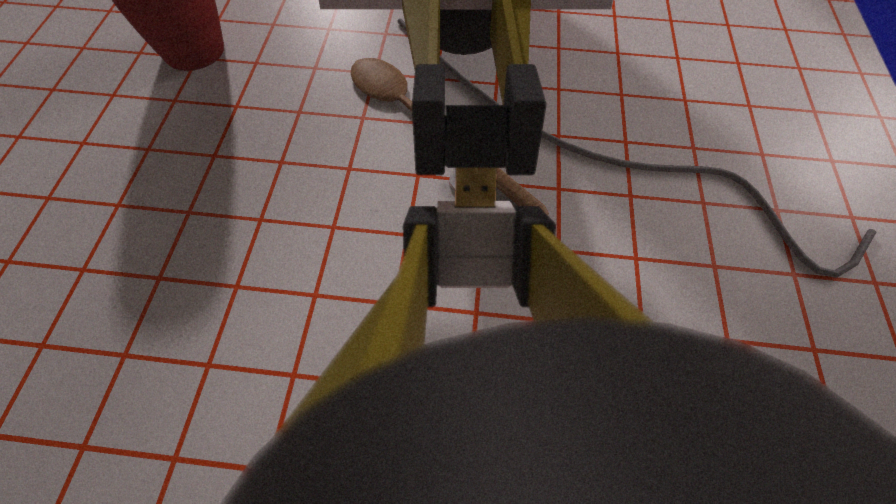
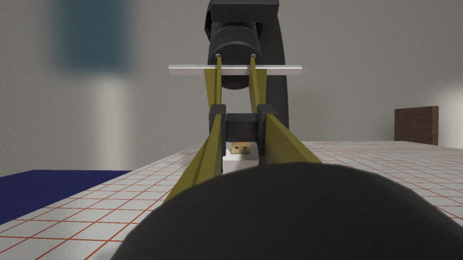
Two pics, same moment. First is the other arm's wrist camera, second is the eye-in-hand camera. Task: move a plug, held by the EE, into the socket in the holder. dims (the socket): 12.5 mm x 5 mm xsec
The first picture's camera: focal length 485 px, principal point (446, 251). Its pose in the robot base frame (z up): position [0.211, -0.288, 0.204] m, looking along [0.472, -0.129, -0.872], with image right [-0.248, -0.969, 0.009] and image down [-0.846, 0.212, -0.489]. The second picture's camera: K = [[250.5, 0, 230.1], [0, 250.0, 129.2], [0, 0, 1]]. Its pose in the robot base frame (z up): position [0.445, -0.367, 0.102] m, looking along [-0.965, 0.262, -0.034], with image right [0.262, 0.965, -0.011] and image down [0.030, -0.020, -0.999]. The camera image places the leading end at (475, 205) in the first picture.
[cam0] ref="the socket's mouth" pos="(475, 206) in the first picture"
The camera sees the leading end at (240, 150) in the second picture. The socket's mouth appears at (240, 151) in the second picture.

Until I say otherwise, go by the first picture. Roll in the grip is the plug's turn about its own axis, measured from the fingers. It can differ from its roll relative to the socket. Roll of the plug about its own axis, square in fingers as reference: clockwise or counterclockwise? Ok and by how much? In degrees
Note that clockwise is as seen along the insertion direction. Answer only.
0°
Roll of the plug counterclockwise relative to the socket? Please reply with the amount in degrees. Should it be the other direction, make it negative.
0
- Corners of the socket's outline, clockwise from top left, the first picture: (454, 204), (494, 204), (496, 208), (454, 208)
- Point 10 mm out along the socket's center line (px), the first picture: (475, 173)
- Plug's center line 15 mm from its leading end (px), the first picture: (475, 155)
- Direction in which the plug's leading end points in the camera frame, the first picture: [0.00, 0.95, 0.31]
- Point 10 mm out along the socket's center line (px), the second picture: (240, 140)
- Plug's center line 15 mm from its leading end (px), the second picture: (241, 134)
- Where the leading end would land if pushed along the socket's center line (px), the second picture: (240, 151)
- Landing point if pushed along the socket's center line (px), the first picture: (475, 206)
